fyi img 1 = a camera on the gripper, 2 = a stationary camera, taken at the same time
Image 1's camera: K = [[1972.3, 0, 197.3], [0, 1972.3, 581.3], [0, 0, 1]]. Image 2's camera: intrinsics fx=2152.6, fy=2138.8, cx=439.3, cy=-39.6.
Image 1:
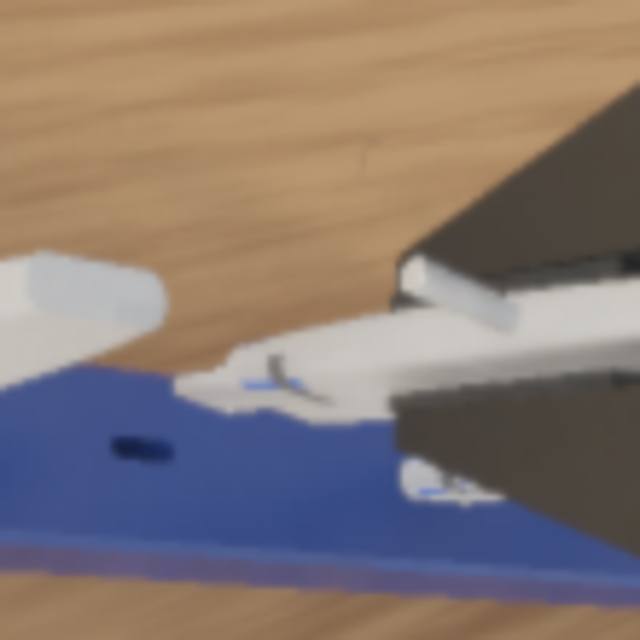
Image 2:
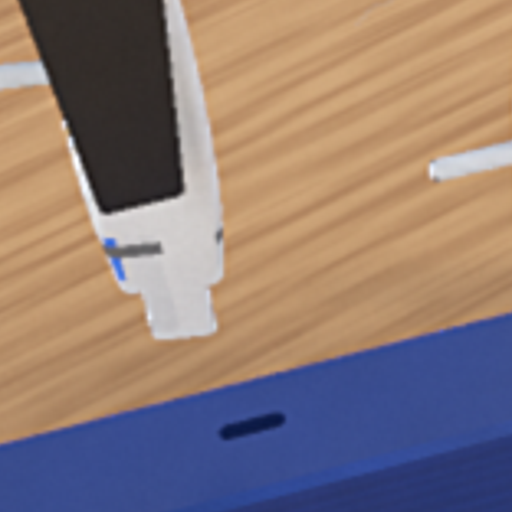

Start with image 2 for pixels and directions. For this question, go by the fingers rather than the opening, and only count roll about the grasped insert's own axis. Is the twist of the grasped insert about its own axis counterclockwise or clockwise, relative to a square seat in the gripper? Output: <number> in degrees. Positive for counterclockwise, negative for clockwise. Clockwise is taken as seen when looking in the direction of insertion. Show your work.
Across its tip, its midline runs from (153, 335) to (216, 328)
Square in the fingers, that would run from (153, 339) to (216, 323)
So it's rolled about 10° clockwise
Answer: -10
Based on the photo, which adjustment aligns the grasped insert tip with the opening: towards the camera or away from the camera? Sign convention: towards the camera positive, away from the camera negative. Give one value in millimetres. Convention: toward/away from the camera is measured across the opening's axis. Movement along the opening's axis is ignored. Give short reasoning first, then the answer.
Image 2: tip at (184, 331), opening at (252, 426)
Image 1: tip at (202, 394), opening at (143, 449)
Let g be the gap along the axis, d the offset away from image 2's camera, and s the offset to the right in image 2
s ≈ -4.0 mm
In image 2 it looks 9.3 mm out along the axis: 0.65 g + 0.76 d + 0.01 s = 9.3
In image 1 it looks -2.9 mm across the axis (down is positive): -0.96 d + 0.28 s = -2.9
Solving: g = 12.2 mm, d = 1.9 mm
Answer: 1.9
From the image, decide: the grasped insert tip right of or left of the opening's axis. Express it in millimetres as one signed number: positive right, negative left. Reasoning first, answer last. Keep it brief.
Tip at (184, 331), opening at (252, 426)
Gap along the axis ≈ 12.2 mm
Pushed straight in, it lands at (205, 421)
Its miss has a component of 44.5 px left
Scale that way ≈ 11.1 px/mm
Offset = 44.5 / 11.1 = 4.0 mm
Answer: -4.0
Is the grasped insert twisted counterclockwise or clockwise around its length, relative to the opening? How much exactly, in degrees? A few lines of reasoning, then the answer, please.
Across its tip, its midline runs from (153, 335) to (216, 328)
Matched to the opening, that would run from (153, 339) to (216, 323)
So it's rolled about 10° clockwise
Answer: 10° clockwise
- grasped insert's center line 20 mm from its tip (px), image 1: (403, 368)
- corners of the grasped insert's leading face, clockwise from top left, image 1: (174, 374), (234, 396), (230, 414), (171, 392)
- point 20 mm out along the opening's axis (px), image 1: (319, 409)
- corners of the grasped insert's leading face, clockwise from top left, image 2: (153, 329), (216, 322), (216, 334), (153, 341)
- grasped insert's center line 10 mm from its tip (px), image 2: (168, 258)
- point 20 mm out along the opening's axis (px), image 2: (220, 274)
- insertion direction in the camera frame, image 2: [0.08, 0.78, 0.62]
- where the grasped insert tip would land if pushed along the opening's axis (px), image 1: (101, 420)
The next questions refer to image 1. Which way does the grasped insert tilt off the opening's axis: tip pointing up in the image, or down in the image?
up
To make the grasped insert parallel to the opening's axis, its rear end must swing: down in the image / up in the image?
up
